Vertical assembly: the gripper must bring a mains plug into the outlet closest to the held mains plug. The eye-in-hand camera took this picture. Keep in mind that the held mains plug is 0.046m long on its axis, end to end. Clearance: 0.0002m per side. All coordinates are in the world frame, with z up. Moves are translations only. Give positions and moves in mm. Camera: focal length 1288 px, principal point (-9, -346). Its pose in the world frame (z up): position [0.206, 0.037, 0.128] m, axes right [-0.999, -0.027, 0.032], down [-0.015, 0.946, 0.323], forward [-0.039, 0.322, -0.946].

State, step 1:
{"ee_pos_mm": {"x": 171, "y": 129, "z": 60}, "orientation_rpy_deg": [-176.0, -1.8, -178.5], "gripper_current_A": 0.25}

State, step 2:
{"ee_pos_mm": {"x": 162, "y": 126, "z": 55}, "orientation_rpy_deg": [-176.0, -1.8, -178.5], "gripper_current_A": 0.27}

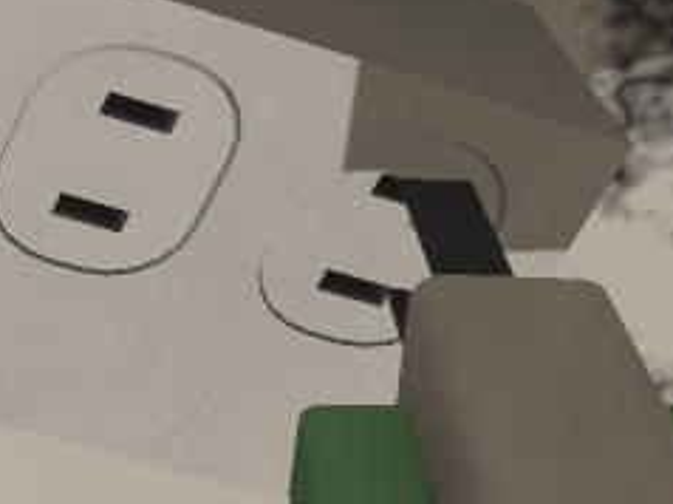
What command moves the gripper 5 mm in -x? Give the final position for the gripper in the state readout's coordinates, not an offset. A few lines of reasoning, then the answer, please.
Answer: Now at {"x": 162, "y": 126, "z": 55}
Move by {"x": -5, "y": 0, "z": 0}
x: 162 - 5 = 157
y: 126 + 0 = 126
z: 55 + 0 = 55
Answer: {"x": 157, "y": 126, "z": 55}
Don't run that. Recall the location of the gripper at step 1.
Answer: {"x": 171, "y": 129, "z": 60}
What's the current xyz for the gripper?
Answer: {"x": 162, "y": 126, "z": 55}
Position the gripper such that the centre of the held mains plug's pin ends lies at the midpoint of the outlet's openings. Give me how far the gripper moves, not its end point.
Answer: {"x": 1, "y": 8, "z": -8}
